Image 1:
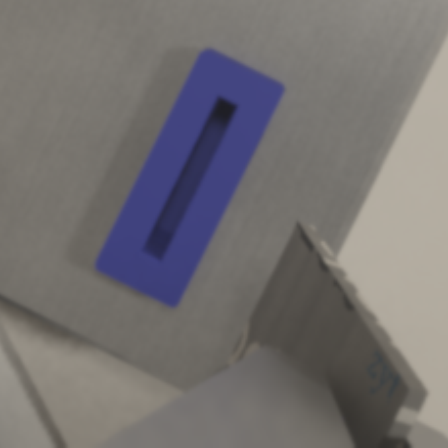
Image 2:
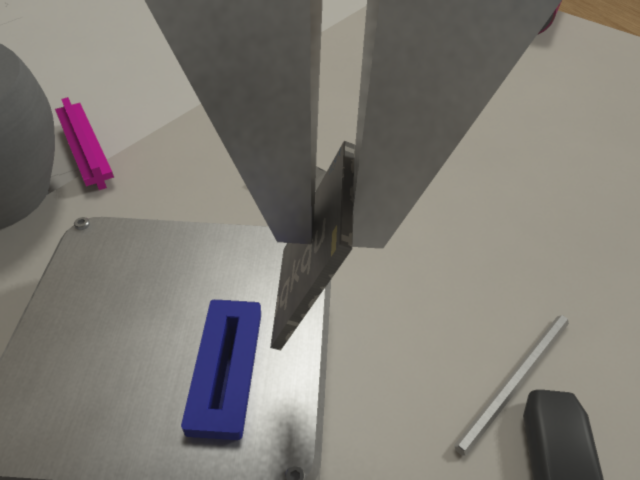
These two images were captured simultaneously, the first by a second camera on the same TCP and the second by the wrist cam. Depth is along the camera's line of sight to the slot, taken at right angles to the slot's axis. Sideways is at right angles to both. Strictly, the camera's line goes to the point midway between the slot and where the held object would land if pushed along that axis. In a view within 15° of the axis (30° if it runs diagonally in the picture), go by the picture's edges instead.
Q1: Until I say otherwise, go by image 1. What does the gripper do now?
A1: Tilt the grasped SD card's rear end 21° left, pivoting on its leading end. Move the grasped SD card 15 mm left and 3 mm towards the camera. Then push it straight in.

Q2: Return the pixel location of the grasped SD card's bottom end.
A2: [257, 319]

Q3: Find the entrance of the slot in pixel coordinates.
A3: [188, 179]

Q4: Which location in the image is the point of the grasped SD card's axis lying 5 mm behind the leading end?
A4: [268, 343]

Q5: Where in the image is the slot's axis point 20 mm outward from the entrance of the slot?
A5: [162, 216]

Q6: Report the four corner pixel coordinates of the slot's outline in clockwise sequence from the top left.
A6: [217, 96], [237, 106], [159, 261], [140, 252]

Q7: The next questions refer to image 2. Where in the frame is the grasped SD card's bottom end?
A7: [281, 297]

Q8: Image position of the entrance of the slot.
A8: [224, 359]

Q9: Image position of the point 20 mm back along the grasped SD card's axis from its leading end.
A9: [319, 235]

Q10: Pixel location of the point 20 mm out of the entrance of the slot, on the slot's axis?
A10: [214, 313]

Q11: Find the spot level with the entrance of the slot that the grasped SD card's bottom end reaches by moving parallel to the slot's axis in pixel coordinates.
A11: [285, 371]

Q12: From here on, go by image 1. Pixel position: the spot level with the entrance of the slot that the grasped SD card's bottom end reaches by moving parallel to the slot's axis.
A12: [276, 238]
